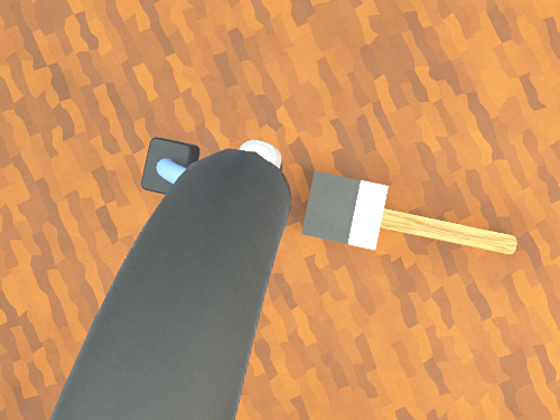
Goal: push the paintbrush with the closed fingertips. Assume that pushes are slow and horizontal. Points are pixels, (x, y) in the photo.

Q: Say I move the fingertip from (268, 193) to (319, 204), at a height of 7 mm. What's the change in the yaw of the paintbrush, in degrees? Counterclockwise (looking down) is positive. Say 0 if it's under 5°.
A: 0
